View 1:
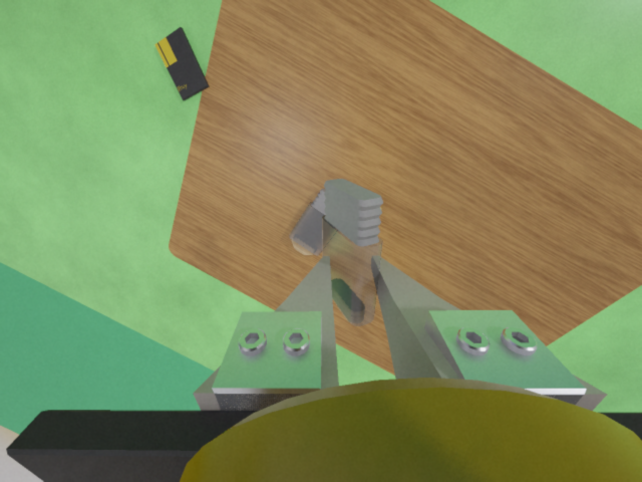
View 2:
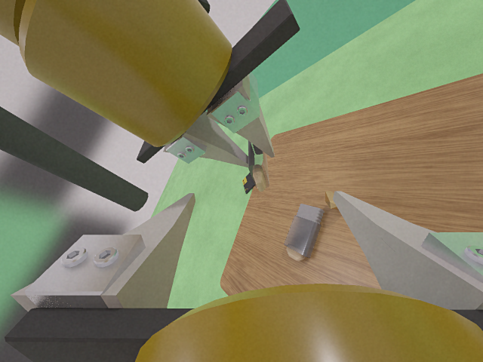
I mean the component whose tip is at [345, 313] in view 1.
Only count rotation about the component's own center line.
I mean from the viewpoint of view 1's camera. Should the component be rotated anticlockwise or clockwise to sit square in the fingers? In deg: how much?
25 degrees clockwise
